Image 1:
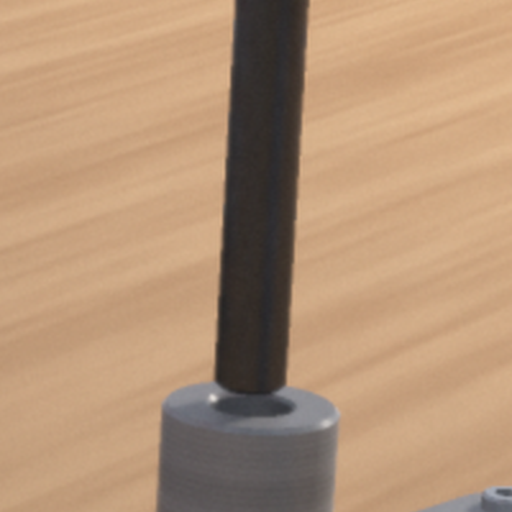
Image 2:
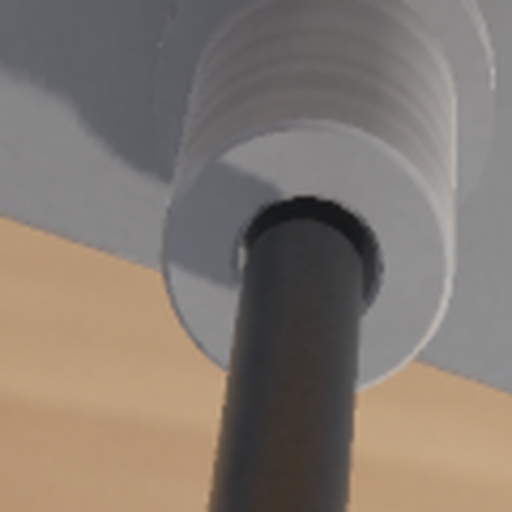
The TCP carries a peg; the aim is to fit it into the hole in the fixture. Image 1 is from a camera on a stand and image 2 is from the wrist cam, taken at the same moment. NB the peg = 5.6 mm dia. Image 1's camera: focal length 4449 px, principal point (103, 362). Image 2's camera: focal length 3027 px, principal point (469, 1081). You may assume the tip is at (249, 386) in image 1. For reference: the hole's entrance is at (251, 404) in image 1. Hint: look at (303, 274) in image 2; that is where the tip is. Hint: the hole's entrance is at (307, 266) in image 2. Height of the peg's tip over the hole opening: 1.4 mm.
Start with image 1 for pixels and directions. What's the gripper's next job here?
It's lined up and straight, so guide it straight in.
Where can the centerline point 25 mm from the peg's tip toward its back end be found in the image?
(268, 64)
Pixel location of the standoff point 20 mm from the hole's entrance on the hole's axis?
(267, 148)
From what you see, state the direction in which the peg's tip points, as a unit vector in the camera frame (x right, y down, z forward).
[-0.05, 0.96, 0.27]
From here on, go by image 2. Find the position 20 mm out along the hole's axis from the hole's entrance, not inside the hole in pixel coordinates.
(286, 461)
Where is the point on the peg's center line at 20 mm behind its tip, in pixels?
(282, 470)
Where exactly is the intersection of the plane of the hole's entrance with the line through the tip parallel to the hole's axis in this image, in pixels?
(305, 262)
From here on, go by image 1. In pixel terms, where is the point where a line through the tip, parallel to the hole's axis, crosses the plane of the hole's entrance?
(248, 404)
